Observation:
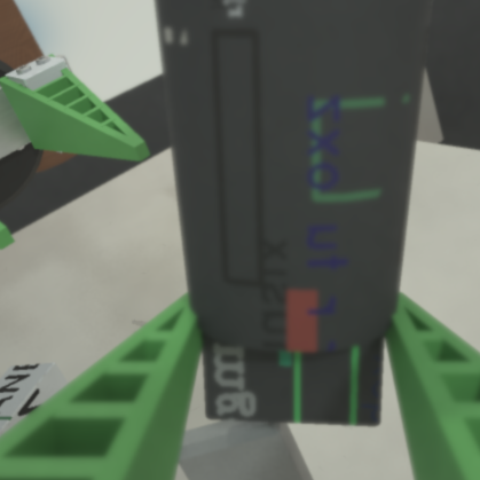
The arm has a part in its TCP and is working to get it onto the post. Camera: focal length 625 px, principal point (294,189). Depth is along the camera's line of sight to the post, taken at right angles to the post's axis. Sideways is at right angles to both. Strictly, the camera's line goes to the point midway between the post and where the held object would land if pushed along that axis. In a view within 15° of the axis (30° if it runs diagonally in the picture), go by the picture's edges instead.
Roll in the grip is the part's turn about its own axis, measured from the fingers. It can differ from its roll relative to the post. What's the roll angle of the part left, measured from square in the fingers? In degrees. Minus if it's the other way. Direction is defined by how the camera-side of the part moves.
4
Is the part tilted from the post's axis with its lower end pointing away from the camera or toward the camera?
toward
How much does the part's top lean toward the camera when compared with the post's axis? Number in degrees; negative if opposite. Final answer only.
-2
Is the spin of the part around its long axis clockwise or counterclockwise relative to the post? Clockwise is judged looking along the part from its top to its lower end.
clockwise
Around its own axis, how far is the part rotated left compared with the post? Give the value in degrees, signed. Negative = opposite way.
4
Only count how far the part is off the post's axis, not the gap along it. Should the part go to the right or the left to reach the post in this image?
The left
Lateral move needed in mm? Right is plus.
-13.9 mm
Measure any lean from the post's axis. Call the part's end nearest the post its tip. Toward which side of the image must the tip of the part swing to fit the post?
Right
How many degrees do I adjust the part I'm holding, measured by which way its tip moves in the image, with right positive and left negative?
21°
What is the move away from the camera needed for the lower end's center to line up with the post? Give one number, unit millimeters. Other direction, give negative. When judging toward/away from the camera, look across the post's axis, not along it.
9.7
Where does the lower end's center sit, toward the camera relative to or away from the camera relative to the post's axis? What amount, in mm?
toward, 9.7 mm
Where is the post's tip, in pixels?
(225,426)
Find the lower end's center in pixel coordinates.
(294,396)
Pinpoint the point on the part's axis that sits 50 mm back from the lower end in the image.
(295,122)
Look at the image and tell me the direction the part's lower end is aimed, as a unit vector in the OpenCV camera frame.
[0.00, 0.96, 0.28]
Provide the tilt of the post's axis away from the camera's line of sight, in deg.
49°
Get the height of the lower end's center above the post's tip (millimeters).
6.8 mm
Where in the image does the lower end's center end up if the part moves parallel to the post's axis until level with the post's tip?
(306,422)
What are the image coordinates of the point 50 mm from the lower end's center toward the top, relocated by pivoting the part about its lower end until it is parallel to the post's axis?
(187,154)
